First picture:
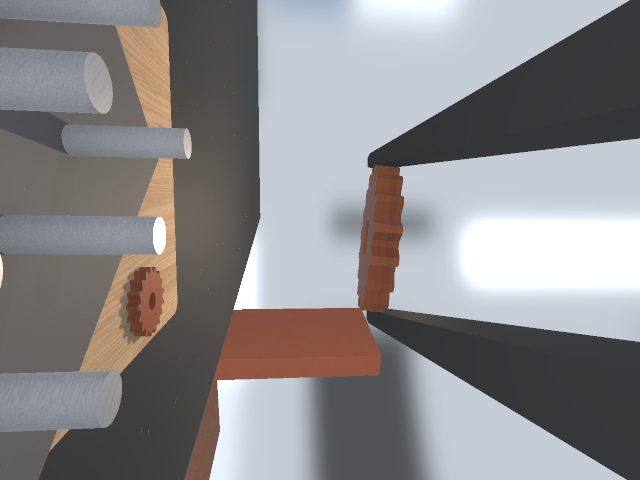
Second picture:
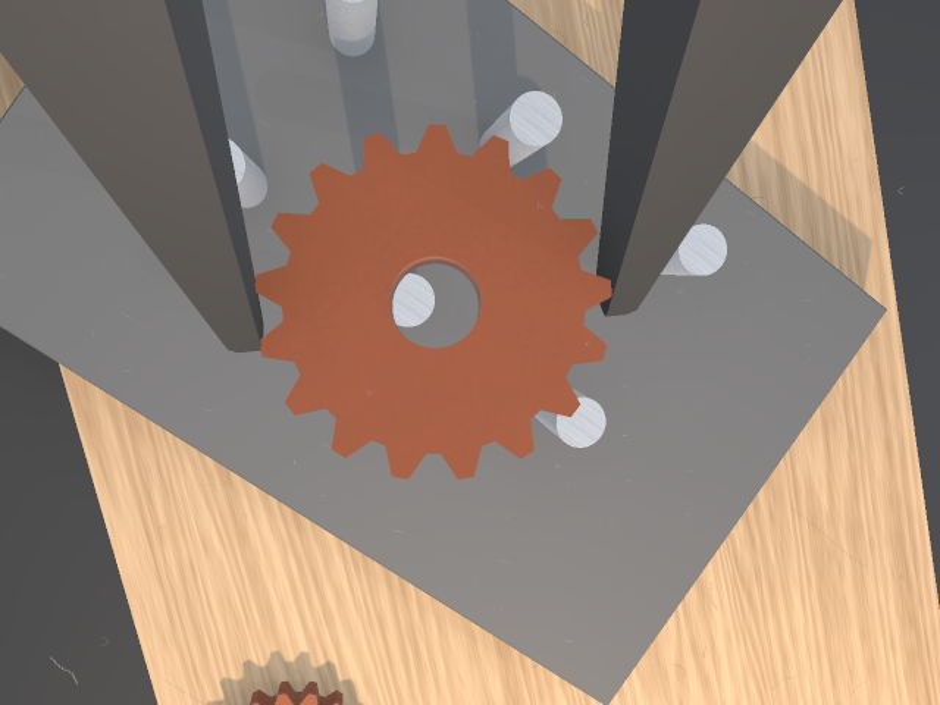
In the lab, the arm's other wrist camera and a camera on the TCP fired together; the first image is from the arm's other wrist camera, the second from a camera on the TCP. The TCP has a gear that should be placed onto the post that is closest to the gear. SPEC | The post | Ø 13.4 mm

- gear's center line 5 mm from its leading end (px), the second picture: (435, 304)
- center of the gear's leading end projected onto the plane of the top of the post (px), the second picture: (406, 292)
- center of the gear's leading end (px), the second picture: (435, 306)
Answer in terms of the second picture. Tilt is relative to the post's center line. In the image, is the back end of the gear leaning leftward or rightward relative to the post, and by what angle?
Leftward, 6°
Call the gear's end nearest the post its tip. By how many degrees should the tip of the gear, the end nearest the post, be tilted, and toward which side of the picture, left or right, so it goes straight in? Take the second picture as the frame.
6° to the left
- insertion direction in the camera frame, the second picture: [-0.15, -0.11, 0.98]
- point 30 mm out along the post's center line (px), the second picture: (417, 305)
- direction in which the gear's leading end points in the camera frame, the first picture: [-0.99, -0.10, 0.04]
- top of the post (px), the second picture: (408, 300)
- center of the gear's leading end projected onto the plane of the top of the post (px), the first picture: (157, 236)
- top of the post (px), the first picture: (159, 235)
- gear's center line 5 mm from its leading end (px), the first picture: (379, 238)
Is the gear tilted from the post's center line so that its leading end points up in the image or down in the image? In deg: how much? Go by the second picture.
7 degrees down
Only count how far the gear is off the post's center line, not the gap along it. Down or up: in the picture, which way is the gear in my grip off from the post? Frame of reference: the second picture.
up
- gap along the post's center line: 74.0 mm
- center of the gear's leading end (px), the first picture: (365, 237)
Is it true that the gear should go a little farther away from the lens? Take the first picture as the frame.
Yes
